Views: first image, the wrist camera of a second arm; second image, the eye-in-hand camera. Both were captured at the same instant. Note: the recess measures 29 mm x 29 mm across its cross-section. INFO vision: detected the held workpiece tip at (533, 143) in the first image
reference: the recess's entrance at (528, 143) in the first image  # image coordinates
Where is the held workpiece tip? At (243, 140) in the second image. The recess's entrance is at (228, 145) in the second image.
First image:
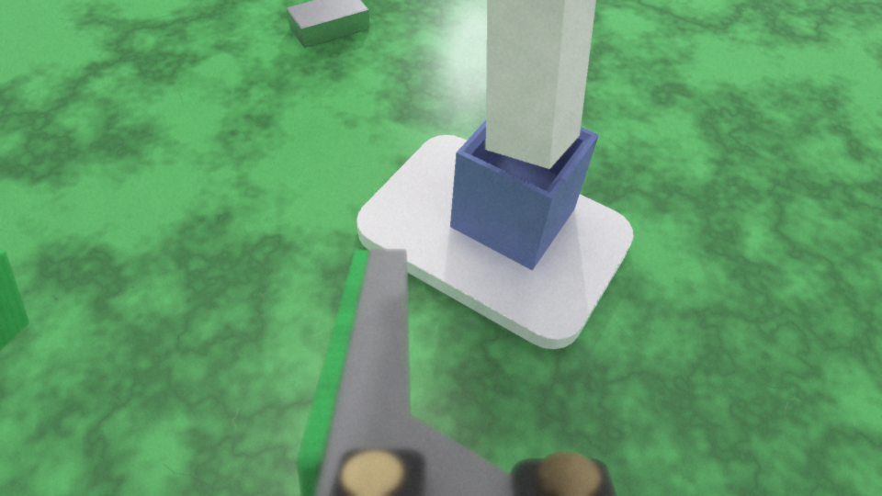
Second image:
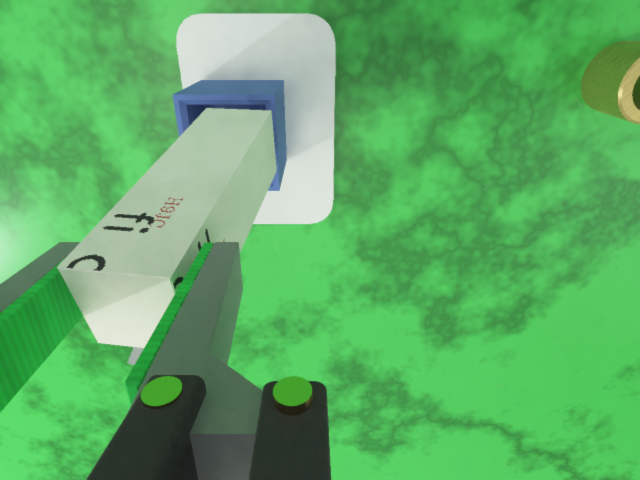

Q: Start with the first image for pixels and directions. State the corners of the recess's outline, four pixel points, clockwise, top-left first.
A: (512, 104), (584, 136), (547, 186), (471, 150)
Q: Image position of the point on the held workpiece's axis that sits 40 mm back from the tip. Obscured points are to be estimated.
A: (541, 22)
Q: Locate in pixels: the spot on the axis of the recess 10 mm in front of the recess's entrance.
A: (533, 121)
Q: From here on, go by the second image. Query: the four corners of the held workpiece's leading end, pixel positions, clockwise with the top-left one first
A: (206, 107), (271, 110), (276, 170), (217, 167)
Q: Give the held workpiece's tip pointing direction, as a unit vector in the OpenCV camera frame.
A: [0.14, -0.62, 0.78]
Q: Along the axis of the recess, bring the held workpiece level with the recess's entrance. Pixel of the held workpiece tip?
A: (246, 134)
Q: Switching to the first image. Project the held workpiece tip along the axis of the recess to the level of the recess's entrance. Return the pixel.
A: (529, 160)
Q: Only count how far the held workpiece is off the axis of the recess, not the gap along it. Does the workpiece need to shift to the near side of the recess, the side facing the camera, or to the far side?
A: far
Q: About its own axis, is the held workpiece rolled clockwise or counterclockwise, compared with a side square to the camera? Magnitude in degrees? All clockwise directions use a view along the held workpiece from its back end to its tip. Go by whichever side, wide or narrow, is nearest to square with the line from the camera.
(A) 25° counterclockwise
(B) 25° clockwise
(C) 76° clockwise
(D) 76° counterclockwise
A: B
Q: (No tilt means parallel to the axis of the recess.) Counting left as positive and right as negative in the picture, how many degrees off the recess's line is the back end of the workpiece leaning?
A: 7°
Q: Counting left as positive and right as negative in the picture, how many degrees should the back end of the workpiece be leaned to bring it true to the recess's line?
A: -7°
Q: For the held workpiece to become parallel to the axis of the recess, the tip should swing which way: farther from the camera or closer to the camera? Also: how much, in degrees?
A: Farther, 11°
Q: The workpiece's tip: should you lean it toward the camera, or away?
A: away
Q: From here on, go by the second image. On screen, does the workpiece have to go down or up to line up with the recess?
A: Down
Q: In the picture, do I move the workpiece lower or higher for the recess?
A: Move it lower in the picture.
